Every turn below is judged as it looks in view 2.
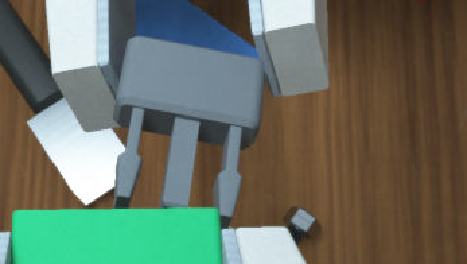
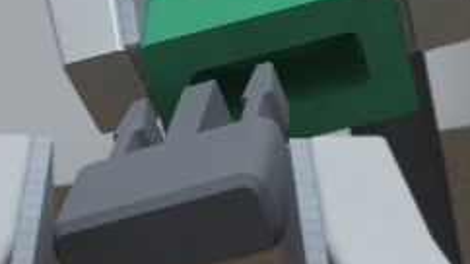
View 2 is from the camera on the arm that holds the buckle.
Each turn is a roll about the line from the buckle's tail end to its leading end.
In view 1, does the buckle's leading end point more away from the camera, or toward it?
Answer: toward

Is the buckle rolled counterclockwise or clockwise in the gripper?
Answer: counterclockwise

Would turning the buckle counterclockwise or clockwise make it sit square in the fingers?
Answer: clockwise
